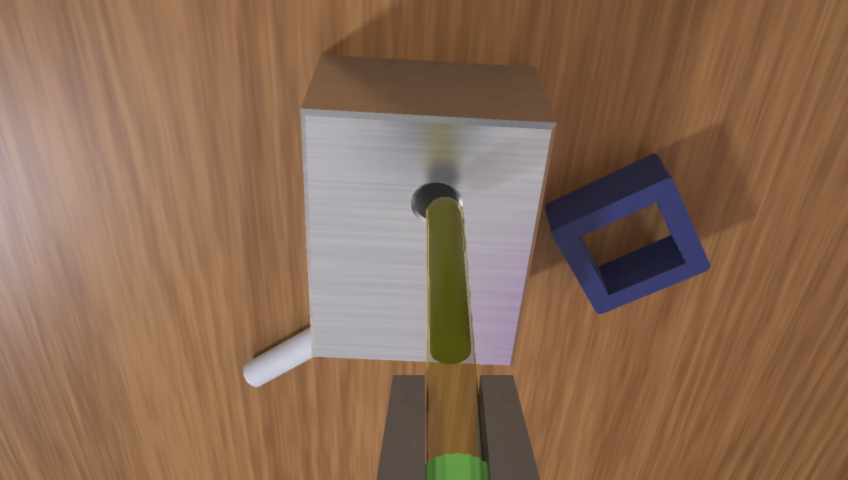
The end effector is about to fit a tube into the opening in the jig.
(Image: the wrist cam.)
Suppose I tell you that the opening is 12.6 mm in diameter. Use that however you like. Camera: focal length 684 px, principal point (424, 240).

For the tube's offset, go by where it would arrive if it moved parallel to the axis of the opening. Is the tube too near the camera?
Yes
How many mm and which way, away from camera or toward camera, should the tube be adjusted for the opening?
3.0 mm away from the camera.
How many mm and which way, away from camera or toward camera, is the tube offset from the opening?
3.0 mm toward the camera.
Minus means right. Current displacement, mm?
-2.1 mm
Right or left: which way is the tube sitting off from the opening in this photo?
right
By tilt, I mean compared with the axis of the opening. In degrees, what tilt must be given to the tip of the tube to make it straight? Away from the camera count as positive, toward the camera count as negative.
+3°
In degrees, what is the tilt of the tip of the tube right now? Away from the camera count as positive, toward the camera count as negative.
-3°
